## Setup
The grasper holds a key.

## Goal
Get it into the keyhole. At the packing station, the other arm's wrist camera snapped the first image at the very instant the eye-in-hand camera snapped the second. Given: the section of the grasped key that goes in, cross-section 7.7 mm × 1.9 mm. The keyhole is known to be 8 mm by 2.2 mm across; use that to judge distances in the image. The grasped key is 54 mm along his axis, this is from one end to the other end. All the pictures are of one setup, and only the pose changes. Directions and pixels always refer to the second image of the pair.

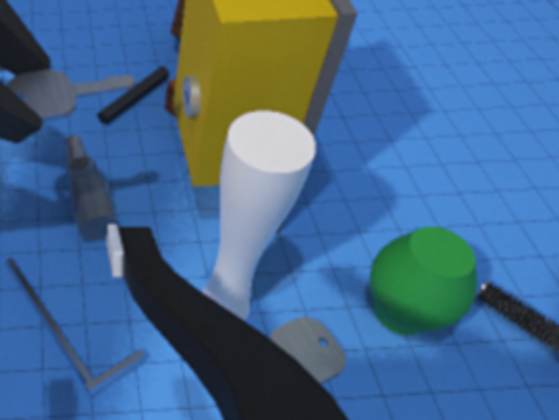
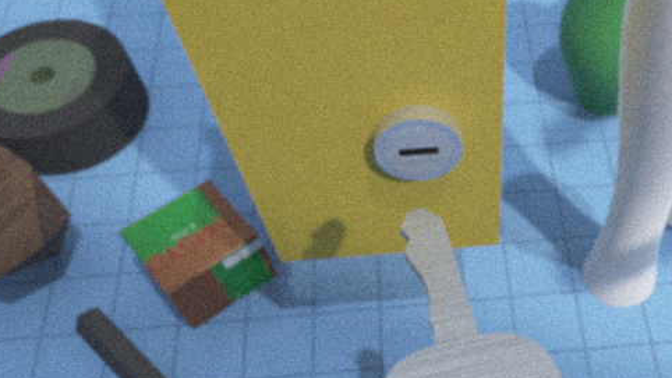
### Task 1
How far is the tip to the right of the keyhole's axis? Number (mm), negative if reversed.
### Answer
-1
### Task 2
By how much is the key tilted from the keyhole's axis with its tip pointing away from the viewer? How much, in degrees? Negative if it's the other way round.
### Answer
+1
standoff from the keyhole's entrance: 23 mm

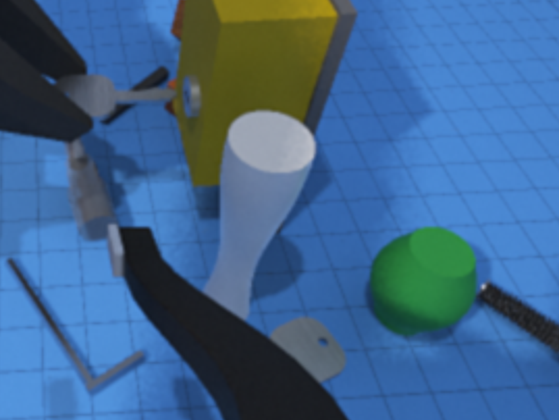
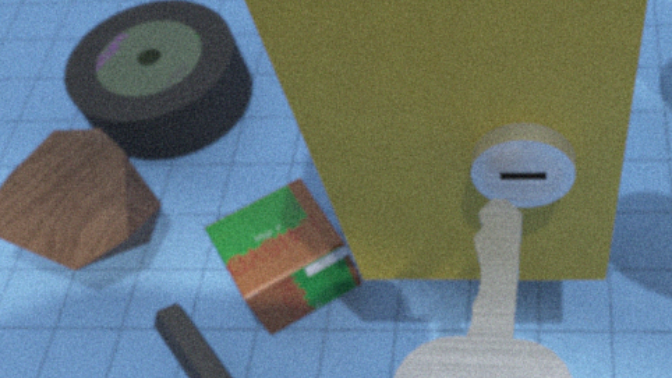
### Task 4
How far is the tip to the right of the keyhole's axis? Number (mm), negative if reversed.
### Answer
-4
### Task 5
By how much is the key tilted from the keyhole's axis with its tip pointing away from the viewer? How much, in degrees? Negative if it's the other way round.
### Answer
0
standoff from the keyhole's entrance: 4 mm

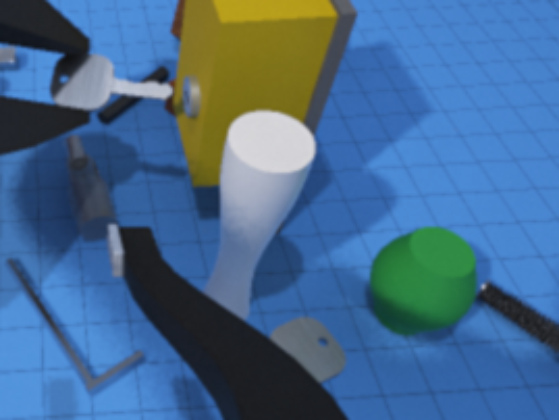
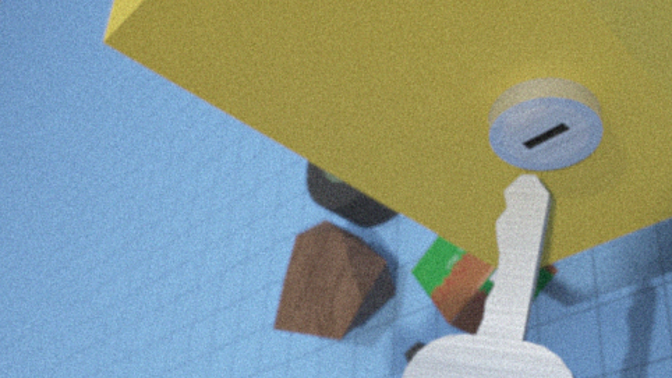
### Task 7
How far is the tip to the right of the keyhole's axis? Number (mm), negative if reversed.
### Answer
-3
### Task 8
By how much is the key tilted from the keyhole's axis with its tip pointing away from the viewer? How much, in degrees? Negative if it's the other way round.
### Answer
-10
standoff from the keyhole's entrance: 6 mm

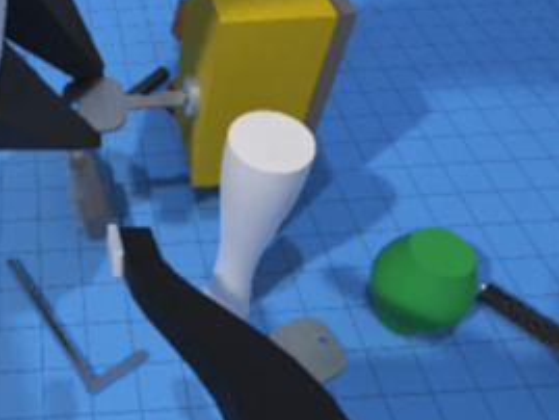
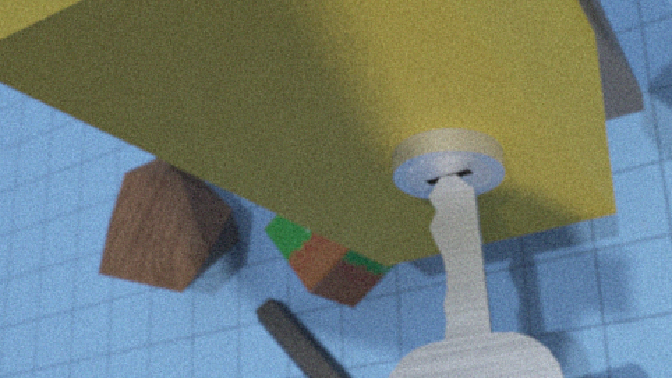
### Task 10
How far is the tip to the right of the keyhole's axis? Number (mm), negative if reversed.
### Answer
0
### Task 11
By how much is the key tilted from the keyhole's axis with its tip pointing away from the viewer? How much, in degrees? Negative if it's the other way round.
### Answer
+1
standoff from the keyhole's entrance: 0 mm

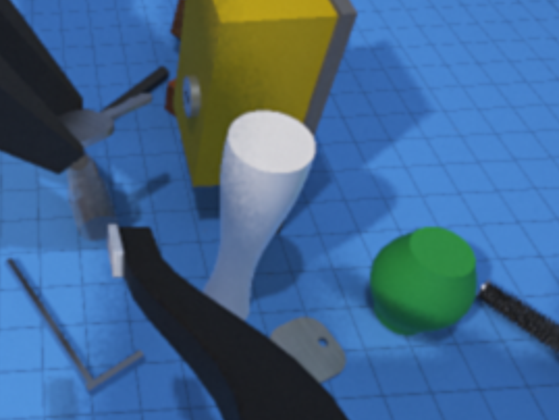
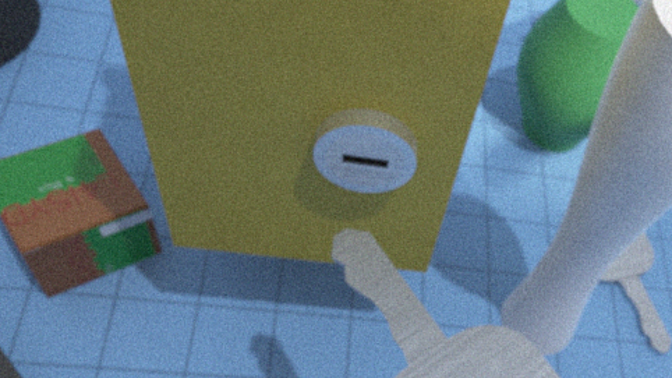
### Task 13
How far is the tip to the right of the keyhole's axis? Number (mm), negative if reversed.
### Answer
-3
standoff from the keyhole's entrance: 15 mm

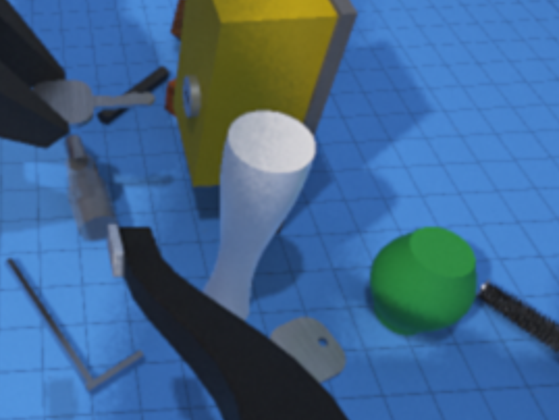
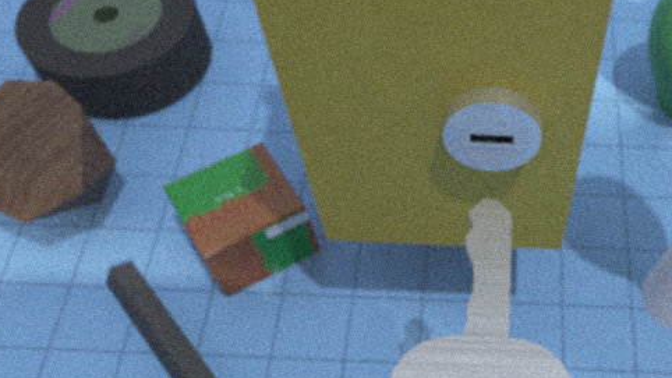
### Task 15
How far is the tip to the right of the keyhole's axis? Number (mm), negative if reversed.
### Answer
0
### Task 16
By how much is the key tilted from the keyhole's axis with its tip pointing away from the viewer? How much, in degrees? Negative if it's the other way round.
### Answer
0
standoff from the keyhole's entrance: 14 mm
